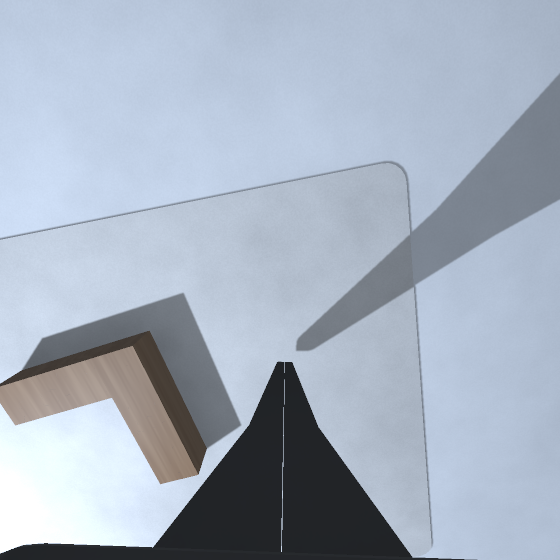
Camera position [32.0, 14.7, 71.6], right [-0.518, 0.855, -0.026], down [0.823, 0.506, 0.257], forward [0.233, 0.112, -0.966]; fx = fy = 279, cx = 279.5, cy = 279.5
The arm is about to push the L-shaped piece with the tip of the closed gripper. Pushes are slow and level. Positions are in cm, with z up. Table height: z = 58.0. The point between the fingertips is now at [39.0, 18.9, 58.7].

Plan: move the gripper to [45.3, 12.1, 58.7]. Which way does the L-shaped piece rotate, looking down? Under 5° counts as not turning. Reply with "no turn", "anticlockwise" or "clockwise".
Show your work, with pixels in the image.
The push goes from [284, 366] to [118, 395].
In the image, it goes mostly left.
The center of mass is at [117, 398].
The push's line passes through the center of mass.
Pushing left, through the center of mass, slides it with almost no turn.
Answer: no turn

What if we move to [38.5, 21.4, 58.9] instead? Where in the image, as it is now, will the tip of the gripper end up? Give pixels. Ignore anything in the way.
[331, 385]

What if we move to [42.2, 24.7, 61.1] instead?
[351, 499]
